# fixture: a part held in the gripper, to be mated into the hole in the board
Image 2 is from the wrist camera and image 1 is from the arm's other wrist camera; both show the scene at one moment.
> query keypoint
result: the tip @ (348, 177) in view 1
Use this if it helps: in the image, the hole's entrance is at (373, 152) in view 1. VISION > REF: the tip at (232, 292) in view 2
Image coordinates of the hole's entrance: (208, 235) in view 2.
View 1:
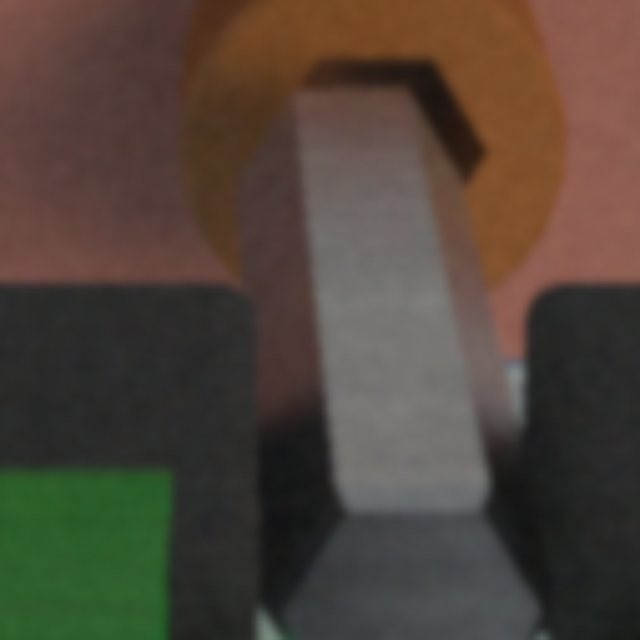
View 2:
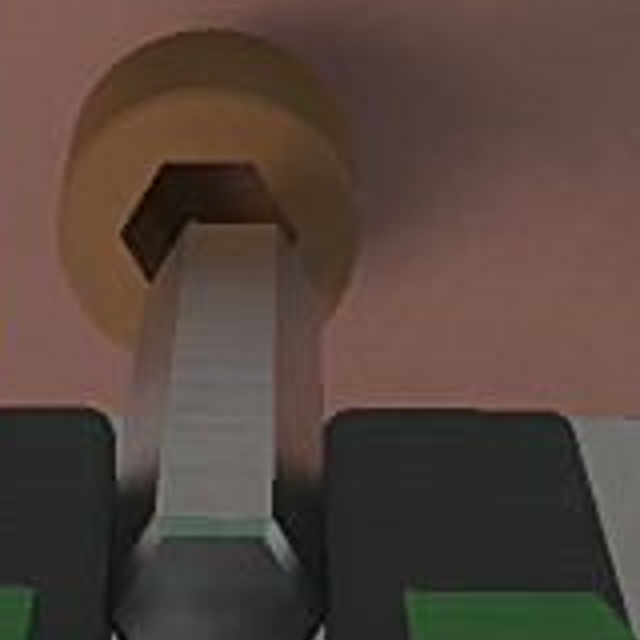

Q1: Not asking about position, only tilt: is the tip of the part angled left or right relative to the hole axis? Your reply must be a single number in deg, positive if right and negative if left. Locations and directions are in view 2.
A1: 1

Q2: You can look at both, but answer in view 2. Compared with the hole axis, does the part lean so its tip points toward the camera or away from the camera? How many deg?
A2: Away, 2 degrees

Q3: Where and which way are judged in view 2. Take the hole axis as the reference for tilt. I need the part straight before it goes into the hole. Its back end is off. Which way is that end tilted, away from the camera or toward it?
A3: Toward the camera.

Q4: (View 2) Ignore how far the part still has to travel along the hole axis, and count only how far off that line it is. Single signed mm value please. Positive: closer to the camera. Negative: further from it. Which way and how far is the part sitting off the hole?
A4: -0.9

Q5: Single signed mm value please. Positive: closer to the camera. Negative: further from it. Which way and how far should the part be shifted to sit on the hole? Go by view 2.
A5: 0.9
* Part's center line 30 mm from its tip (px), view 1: (395, 496)
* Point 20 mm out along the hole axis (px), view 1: (395, 317)
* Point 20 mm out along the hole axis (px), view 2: (204, 381)
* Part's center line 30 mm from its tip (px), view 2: (218, 530)
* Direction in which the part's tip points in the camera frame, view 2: [0.07, -0.23, 0.97]
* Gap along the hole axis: 6.2 mm
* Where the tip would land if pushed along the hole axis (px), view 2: (232, 251)
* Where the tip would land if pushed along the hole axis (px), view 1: (343, 132)
